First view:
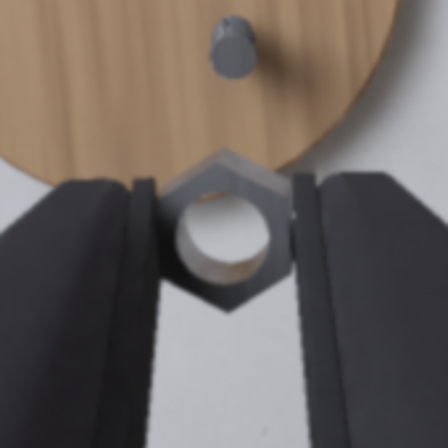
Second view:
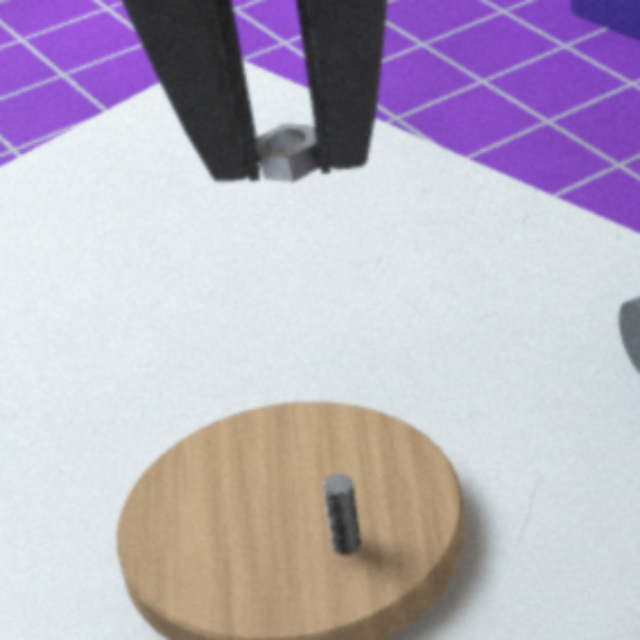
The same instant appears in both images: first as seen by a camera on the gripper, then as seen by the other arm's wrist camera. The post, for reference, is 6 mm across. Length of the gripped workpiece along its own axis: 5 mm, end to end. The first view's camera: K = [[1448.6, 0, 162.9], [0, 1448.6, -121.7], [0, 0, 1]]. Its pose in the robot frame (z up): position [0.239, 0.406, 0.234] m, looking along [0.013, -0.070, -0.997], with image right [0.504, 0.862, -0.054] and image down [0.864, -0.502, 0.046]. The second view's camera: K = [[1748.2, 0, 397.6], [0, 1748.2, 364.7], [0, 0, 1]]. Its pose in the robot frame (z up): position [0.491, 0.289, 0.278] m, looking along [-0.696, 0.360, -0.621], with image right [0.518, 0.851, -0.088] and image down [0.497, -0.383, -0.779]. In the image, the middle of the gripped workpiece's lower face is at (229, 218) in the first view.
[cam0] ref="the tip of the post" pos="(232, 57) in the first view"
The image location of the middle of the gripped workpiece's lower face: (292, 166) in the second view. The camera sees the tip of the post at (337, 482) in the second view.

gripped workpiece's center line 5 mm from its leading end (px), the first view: (222, 238)
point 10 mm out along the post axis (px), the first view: (232, 71)
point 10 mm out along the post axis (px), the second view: (332, 443)
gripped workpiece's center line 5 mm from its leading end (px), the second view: (285, 140)
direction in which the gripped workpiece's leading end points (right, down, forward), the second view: [0.18, 0.76, 0.62]
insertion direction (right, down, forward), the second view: [0.09, 0.78, 0.62]
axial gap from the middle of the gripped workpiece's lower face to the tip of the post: 70.9 mm
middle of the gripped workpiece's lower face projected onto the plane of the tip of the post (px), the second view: (339, 483)
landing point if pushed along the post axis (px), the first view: (234, 58)
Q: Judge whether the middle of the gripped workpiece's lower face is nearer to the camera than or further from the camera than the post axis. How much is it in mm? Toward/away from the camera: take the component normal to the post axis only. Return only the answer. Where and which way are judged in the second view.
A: 0.1 mm nearer
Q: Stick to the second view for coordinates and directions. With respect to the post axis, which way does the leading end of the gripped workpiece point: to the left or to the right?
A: right
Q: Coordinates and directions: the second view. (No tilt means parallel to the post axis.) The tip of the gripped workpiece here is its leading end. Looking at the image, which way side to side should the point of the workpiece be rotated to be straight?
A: Left
